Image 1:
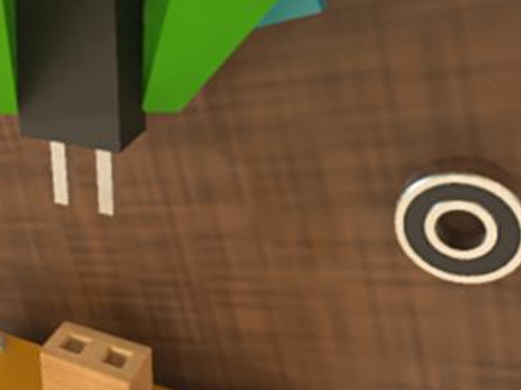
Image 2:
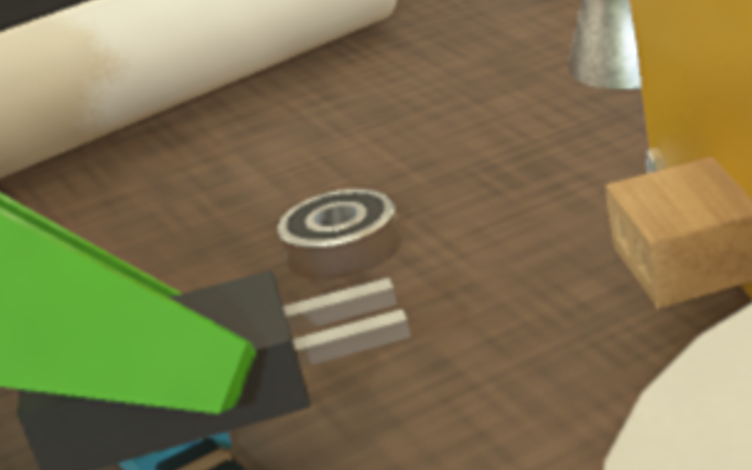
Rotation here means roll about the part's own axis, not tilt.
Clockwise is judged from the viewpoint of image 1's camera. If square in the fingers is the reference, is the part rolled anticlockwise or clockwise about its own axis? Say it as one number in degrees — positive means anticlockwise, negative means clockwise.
-31
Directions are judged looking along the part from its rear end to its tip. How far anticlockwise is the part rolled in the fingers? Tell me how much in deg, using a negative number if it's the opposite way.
-31
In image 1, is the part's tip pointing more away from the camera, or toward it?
Away
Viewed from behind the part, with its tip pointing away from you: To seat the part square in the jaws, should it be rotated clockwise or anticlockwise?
Anticlockwise
